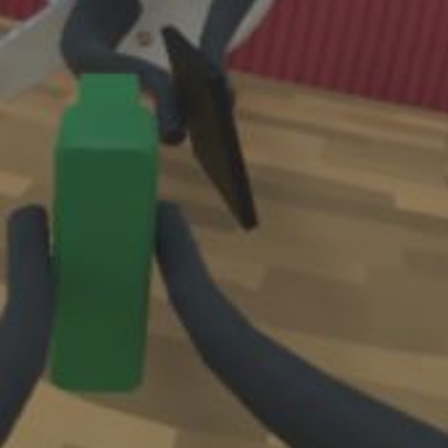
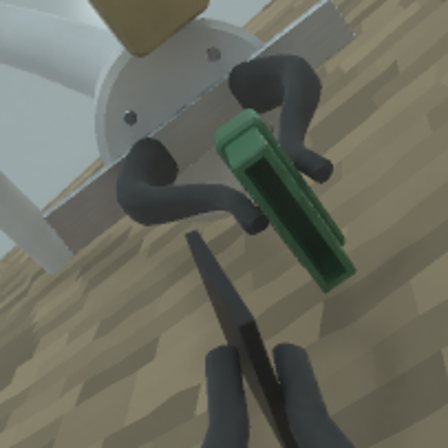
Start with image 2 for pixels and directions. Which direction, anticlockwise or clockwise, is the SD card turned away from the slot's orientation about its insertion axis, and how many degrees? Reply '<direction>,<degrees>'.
clockwise,16

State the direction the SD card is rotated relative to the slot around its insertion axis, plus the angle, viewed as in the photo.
clockwise, 16°

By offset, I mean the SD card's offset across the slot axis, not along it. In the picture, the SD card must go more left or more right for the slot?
More right

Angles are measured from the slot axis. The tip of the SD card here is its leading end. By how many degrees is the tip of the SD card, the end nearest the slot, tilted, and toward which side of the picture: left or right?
9° to the left

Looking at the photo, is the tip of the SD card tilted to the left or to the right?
To the left.

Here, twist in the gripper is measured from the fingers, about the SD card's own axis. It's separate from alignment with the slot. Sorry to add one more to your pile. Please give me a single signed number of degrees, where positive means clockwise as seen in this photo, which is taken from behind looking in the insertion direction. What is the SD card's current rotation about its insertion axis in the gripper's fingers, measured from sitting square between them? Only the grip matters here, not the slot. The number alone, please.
-20

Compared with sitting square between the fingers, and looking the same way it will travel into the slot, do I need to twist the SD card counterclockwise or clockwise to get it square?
clockwise

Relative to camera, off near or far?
Far

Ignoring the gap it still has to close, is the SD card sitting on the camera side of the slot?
No

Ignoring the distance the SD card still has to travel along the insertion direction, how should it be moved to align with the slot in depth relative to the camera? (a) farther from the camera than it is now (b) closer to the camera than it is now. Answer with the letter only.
b
